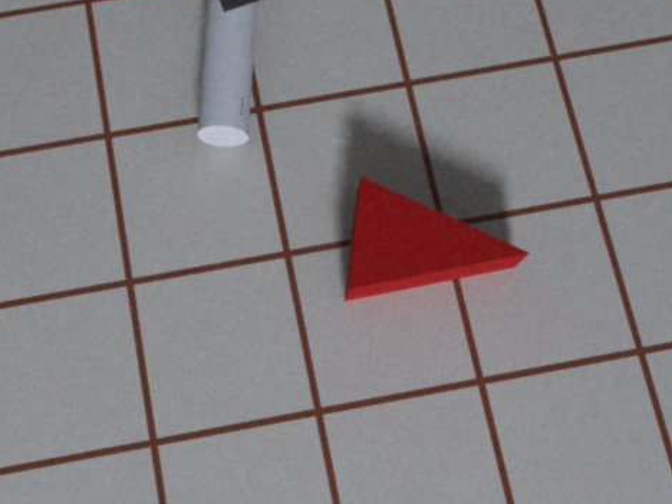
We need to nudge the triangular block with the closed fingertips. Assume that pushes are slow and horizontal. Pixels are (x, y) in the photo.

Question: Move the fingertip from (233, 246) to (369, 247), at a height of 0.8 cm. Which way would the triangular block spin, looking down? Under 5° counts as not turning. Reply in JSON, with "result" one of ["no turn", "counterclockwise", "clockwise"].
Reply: {"result": "no turn"}

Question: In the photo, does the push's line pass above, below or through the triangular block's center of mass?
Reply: Through it

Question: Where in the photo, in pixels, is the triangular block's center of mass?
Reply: (408, 246)

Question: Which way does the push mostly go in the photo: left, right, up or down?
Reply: right
